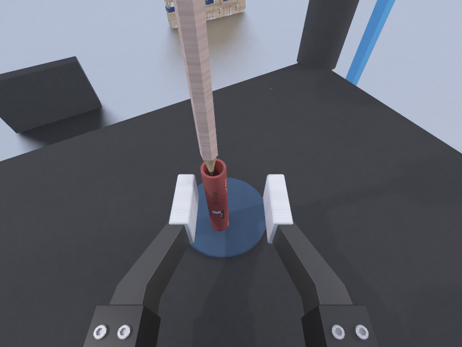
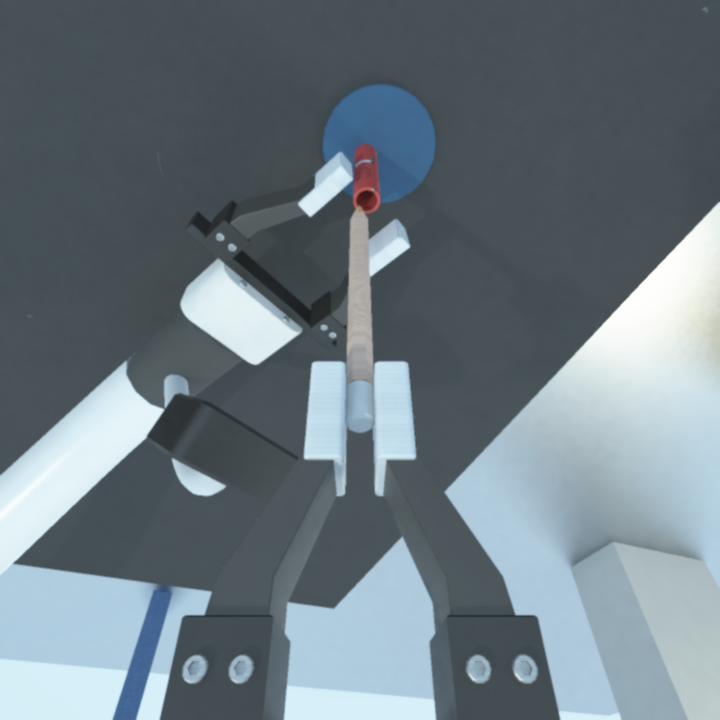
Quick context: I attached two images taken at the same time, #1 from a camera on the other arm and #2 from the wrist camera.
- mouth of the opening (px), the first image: (213, 168)
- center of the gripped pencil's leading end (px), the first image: (211, 174)
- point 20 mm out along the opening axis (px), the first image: (210, 140)
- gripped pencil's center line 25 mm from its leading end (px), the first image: (207, 139)
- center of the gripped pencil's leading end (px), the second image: (359, 205)
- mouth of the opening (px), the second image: (366, 200)
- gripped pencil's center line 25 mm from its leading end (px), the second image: (359, 228)
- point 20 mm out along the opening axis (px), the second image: (367, 218)
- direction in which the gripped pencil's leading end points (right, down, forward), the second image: [0.00, -0.67, 0.74]
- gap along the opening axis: 0.2 mm
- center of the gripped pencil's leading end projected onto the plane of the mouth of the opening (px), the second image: (359, 205)
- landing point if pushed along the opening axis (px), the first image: (211, 174)

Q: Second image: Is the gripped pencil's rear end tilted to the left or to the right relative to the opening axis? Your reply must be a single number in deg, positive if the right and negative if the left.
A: 0

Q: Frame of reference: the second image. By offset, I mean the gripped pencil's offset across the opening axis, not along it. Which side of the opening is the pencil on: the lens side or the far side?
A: the far side

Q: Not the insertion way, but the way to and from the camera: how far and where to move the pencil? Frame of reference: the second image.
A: 2.4 mm closer to the camera
